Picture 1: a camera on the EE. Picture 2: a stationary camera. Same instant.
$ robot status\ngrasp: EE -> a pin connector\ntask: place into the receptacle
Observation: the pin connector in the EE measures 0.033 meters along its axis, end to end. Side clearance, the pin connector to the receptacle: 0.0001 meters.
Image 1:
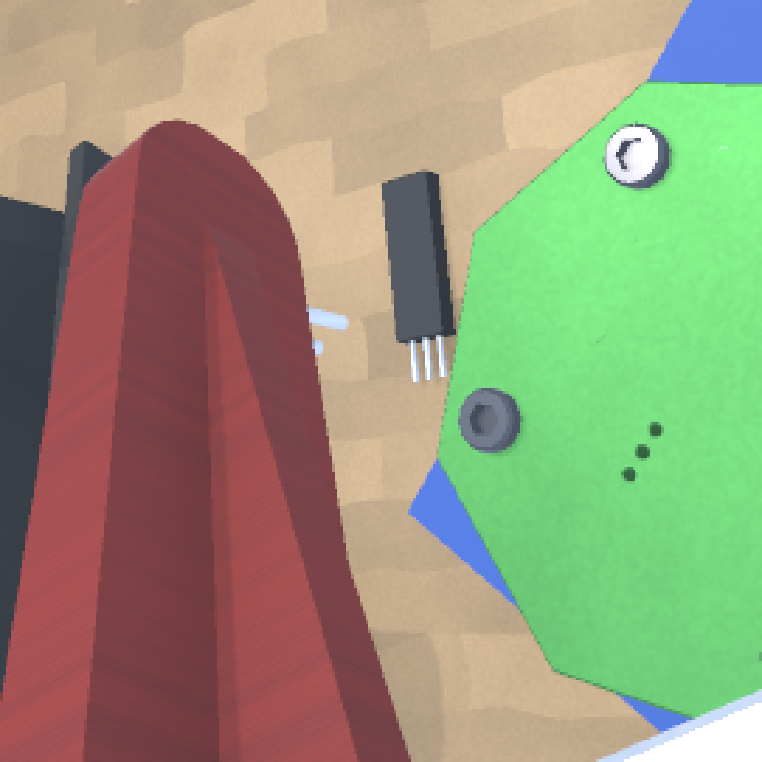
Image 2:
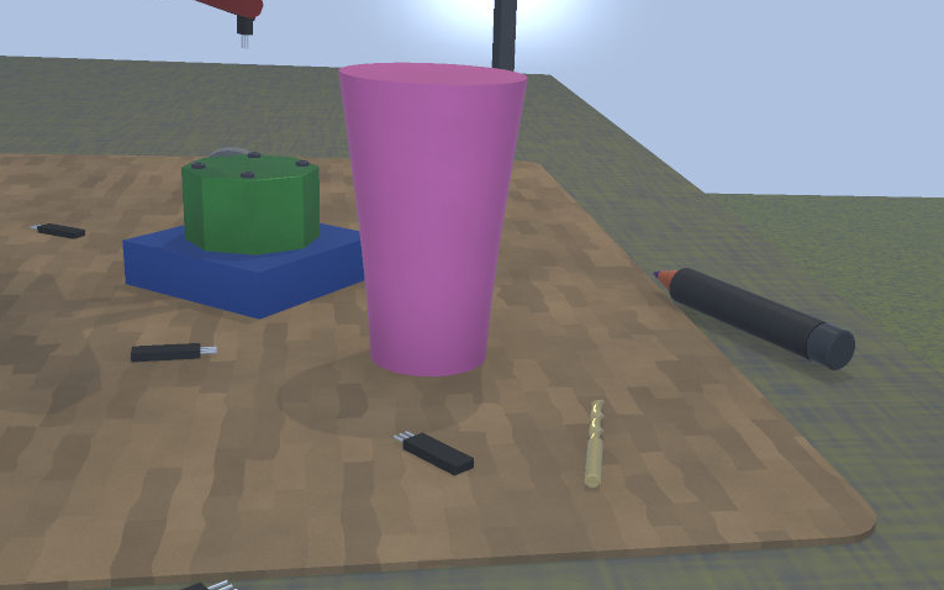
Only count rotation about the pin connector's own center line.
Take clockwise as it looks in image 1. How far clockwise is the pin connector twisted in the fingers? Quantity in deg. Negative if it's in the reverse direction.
-12

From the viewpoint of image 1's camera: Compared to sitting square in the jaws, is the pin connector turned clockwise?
no

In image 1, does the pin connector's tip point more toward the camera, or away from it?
away

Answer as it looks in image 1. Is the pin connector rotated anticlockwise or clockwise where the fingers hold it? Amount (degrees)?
anticlockwise, 12 degrees
